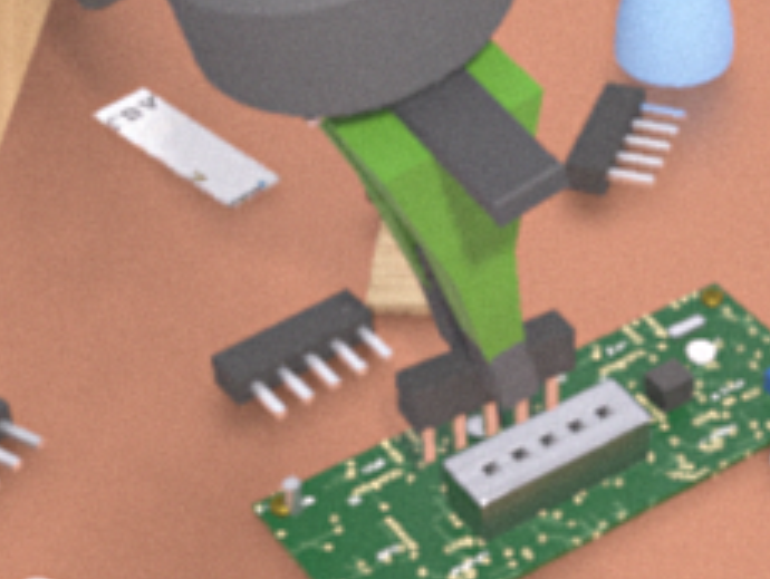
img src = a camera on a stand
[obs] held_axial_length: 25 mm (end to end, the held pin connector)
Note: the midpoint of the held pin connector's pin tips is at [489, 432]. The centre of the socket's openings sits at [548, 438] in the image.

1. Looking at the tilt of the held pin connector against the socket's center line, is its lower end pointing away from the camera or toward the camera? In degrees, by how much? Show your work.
If it were straight, the held pin connector would be seen about 45° from end-on
It's seen about 47° from end-on
Its back end leans 47 - 45 = 2° away from the camera, so its lower end points toward the camera
Final answer: Toward, 2°
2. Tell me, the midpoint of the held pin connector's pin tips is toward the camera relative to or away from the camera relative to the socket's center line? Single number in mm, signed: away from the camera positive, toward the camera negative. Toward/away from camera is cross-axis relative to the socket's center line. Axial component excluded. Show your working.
Lower end at [489, 432], socket at [548, 438]
Gap along the axis ≈ 11.0 mm
Pushed straight in, it lands at [491, 465]
Its miss has a component of 24.9 px toward the camera
Scale that way ≈ 3.04 px/mm
Offset = 24.9 / 3.04 = 8.2 mm
Final answer: -8.2
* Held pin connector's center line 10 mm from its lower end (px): [488, 399]
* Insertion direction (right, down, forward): [-0.02, 0.74, 0.67]
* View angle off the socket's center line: 45°
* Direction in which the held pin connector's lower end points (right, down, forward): [-0.03, 0.75, 0.66]
